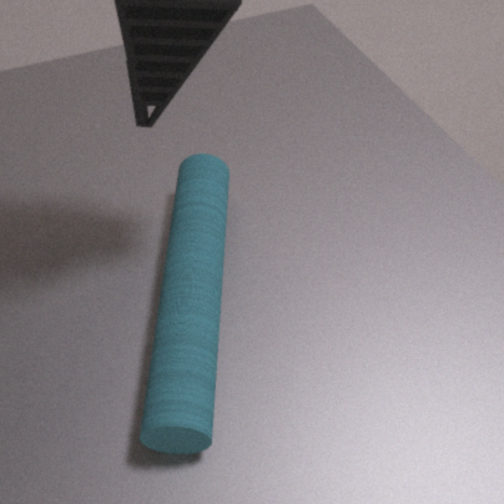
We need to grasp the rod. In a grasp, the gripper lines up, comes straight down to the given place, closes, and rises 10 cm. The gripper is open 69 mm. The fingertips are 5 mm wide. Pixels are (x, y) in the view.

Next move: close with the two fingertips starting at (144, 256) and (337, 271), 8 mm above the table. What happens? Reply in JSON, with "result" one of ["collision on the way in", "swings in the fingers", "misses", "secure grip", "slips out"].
{"result": "secure grip"}
